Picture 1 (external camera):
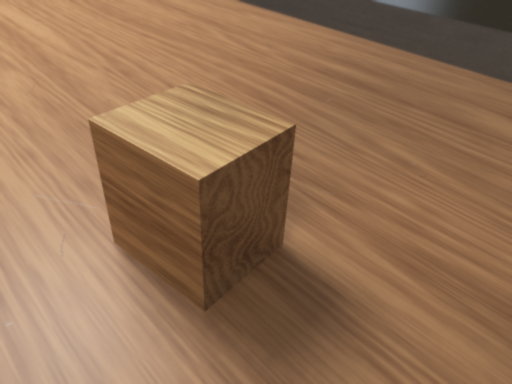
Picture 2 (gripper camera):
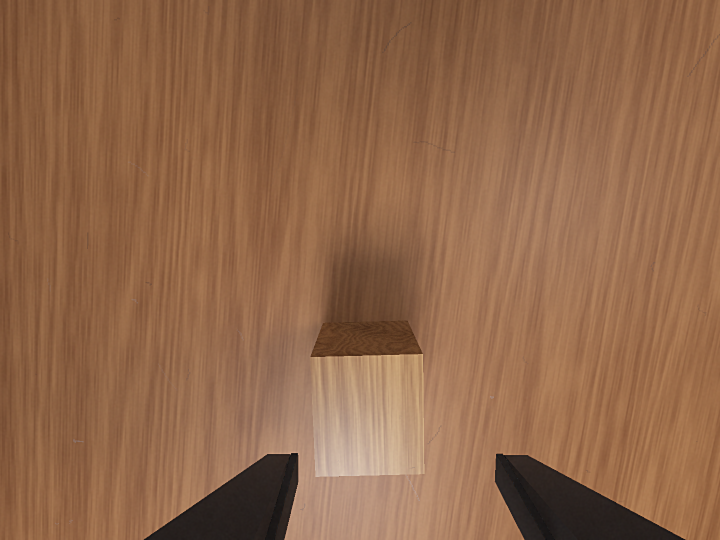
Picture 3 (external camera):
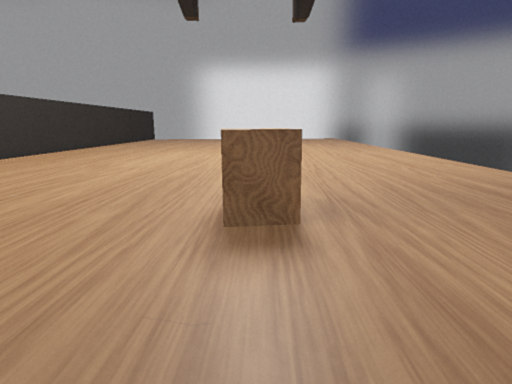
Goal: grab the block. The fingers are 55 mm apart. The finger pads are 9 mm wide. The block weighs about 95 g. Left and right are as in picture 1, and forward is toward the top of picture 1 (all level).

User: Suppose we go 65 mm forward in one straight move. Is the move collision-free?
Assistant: Yes
